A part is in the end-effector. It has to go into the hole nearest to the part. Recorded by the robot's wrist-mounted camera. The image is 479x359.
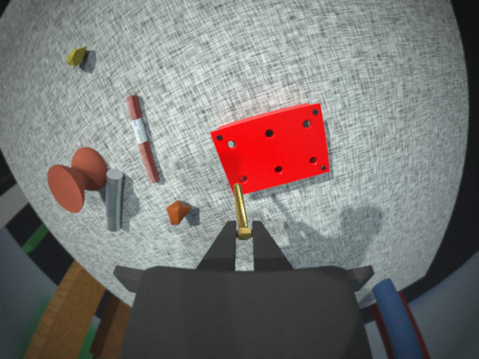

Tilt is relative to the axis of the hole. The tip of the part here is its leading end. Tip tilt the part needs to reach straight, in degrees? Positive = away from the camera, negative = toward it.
+20°
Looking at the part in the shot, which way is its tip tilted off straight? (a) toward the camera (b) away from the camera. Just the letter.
a
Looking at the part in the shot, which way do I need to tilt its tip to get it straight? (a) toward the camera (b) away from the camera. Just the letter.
b
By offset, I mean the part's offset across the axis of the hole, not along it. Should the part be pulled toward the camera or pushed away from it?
pushed
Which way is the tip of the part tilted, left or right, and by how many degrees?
Left, 8 degrees
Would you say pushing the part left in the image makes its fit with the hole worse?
Yes
